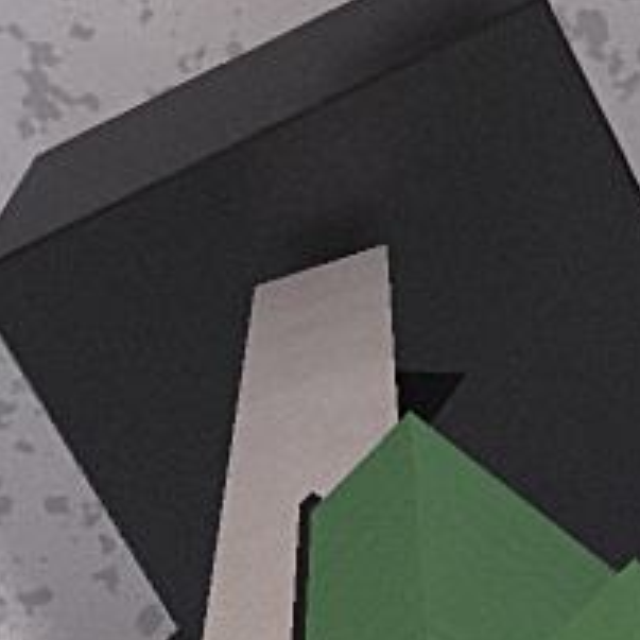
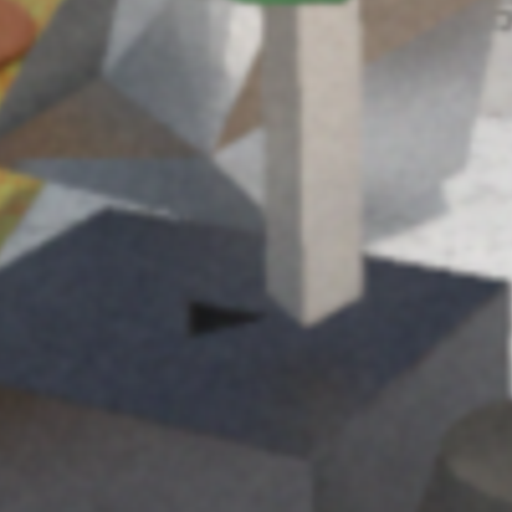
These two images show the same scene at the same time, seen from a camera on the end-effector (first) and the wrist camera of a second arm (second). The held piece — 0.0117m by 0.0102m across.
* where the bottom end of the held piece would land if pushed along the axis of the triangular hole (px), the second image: (311, 340)
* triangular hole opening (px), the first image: (396, 408)
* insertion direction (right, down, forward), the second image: [0.04, 0.91, 0.42]
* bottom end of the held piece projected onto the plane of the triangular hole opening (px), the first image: (334, 274)
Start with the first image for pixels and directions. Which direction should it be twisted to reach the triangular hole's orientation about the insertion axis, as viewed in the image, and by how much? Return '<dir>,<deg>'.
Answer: clockwise,22
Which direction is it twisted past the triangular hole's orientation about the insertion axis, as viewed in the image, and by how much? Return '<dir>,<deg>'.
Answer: counterclockwise,22
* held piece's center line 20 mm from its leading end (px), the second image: (308, 153)
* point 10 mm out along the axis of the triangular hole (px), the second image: (214, 244)
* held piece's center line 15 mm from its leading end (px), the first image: (331, 395)
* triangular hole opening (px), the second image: (217, 317)
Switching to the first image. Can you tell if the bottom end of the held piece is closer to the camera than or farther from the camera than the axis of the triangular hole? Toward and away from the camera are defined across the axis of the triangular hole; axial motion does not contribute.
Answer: closer
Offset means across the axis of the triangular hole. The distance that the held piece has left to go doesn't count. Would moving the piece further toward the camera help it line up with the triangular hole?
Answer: No
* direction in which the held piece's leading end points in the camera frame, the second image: [0.04, 0.91, 0.42]
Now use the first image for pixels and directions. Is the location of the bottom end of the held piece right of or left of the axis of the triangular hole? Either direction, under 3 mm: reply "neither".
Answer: left
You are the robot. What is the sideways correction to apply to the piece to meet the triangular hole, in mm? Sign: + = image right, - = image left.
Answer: +5 mm
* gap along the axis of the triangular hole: 4 mm
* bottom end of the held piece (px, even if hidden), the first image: (334, 298)
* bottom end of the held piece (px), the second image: (310, 307)
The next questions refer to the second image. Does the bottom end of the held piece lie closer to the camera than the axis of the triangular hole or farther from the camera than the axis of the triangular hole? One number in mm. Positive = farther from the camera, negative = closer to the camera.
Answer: -8
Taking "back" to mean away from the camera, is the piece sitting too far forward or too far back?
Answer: too far forward
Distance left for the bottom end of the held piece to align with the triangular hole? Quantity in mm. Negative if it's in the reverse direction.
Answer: 12
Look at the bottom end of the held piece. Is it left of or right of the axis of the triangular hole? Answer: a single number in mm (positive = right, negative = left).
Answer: 12
